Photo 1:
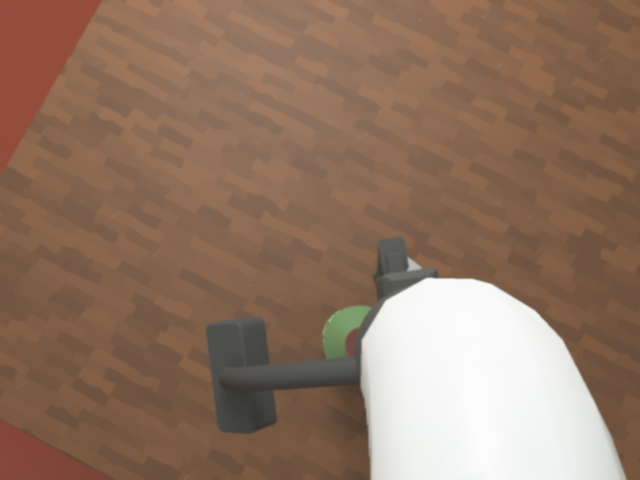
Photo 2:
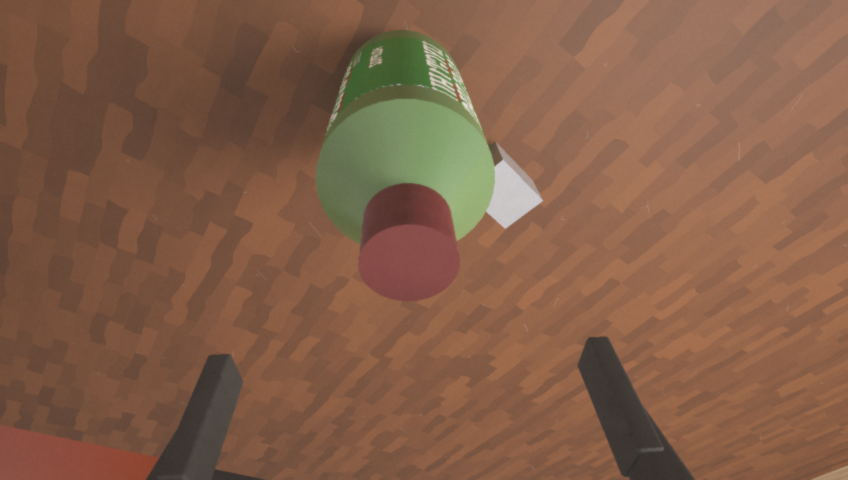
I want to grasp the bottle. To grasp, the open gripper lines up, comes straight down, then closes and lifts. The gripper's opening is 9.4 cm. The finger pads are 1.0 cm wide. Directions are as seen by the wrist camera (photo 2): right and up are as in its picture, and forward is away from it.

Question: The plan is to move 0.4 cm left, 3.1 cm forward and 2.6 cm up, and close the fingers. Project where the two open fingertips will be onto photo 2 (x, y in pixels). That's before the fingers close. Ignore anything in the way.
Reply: (266, 265) and (537, 255)

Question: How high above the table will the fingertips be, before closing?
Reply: 11.5 cm

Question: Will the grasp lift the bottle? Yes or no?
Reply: No
